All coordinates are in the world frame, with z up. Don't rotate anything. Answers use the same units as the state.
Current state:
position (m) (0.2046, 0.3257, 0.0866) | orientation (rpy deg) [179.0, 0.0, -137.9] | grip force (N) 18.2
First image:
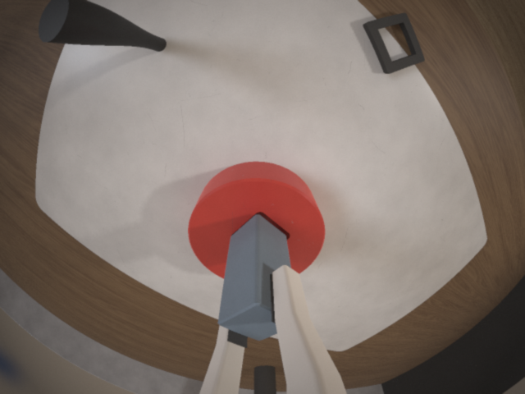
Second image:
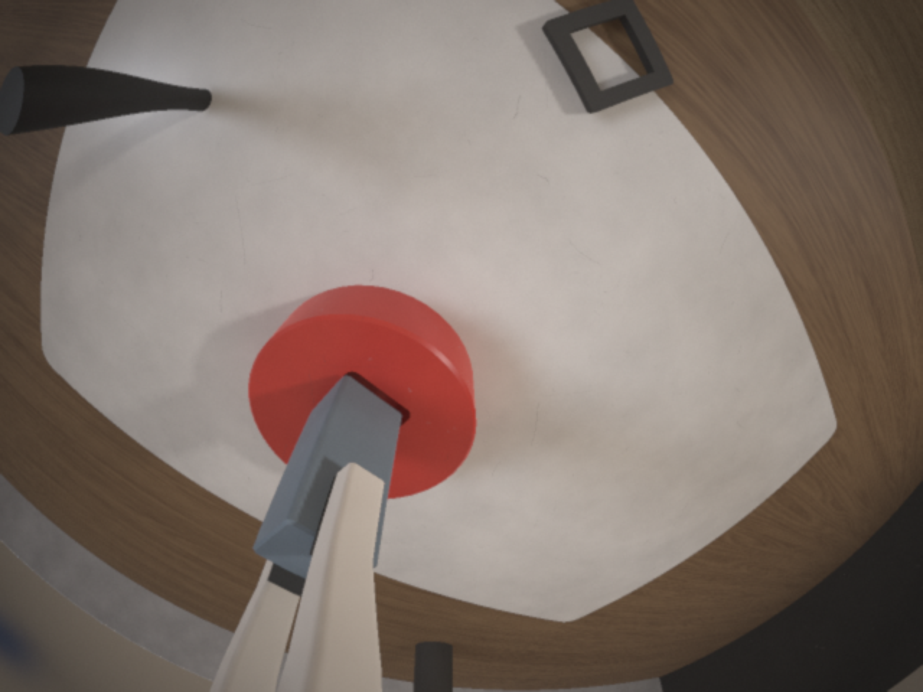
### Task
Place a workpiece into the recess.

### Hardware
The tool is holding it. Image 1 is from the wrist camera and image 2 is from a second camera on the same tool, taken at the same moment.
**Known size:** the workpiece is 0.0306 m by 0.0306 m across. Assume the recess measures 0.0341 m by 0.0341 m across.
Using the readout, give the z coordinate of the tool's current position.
0.0866
